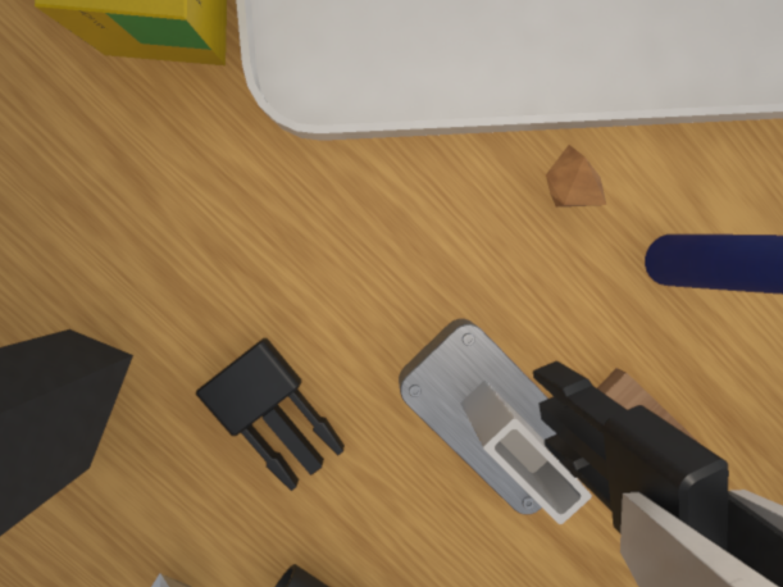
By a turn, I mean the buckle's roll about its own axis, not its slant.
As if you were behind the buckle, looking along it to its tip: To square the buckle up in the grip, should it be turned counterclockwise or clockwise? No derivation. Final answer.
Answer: Clockwise
